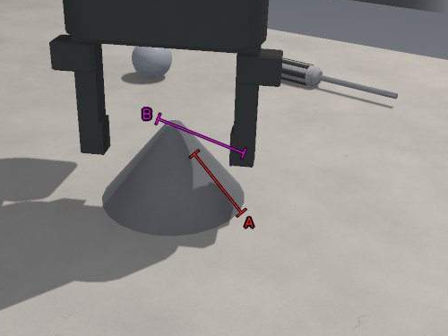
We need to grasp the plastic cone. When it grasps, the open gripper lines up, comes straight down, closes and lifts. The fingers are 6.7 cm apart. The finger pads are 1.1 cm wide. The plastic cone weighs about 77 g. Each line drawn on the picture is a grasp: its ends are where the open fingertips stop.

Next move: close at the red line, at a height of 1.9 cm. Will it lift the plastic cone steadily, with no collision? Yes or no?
No
